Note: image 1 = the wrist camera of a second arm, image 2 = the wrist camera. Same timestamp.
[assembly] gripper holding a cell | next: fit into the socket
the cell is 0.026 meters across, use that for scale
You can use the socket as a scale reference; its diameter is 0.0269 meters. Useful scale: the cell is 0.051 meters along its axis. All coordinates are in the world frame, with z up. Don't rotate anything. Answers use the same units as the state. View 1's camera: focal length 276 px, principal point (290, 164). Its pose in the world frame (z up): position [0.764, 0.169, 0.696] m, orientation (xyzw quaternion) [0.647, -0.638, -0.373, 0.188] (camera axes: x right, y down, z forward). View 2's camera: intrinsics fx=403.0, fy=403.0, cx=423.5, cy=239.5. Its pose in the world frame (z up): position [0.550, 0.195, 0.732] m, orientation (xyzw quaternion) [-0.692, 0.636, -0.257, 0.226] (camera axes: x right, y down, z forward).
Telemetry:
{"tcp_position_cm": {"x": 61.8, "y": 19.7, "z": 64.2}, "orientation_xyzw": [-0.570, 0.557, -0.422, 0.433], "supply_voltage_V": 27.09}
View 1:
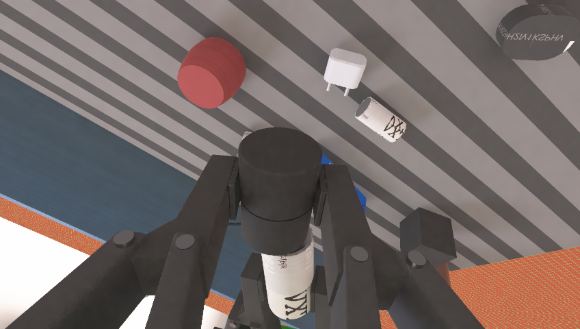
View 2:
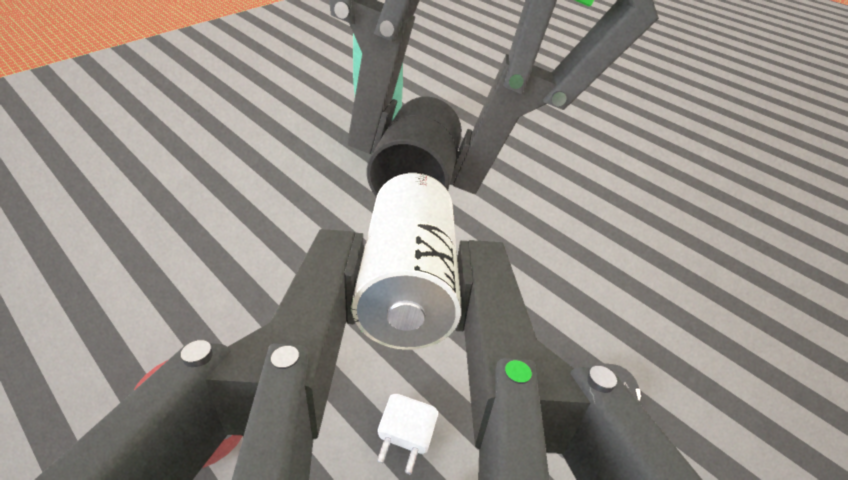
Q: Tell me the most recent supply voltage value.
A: 27.09 V
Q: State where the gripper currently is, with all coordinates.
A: {"x": 61.8, "y": 19.7, "z": 64.2}
